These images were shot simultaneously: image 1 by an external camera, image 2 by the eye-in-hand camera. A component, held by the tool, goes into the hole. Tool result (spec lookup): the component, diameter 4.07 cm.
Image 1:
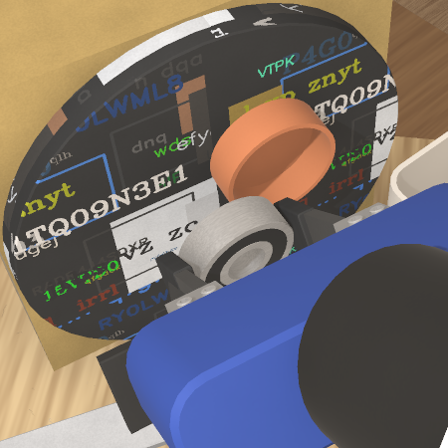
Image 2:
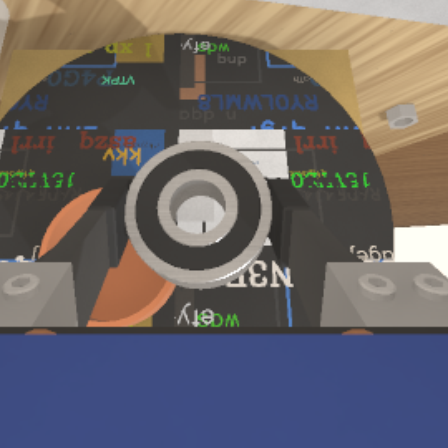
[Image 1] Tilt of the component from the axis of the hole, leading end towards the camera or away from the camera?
towards
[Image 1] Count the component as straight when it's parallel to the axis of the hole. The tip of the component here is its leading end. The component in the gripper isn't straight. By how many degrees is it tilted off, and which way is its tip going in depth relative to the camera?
3°, tip toward the camera
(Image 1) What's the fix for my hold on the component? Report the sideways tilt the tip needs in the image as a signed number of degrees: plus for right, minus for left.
3°
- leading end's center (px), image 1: (227, 237)
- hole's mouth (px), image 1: (282, 171)
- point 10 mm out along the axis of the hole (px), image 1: (296, 189)
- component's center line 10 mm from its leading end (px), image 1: (241, 257)
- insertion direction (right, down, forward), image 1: [-0.49, -0.70, 0.53]
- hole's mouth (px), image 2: (109, 252)
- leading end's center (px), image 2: (200, 219)
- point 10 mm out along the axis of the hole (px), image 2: (102, 246)
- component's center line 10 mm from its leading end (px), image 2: (198, 209)
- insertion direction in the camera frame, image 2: [0.00, 0.38, 0.92]
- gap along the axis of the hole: 10.7 mm
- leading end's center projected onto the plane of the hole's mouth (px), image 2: (200, 227)
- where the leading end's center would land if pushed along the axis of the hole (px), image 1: (213, 217)
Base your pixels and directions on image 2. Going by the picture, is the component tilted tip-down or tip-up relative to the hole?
tip-down
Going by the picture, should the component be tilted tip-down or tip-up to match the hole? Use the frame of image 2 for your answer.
tip-up
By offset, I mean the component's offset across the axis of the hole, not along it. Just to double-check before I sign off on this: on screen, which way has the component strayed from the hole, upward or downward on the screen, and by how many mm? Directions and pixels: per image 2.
Upward, 8.2 mm
